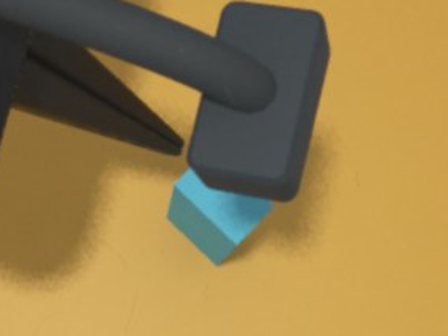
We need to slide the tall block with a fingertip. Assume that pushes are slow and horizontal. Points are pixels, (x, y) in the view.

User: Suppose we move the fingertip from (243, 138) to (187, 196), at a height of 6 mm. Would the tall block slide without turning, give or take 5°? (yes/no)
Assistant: no
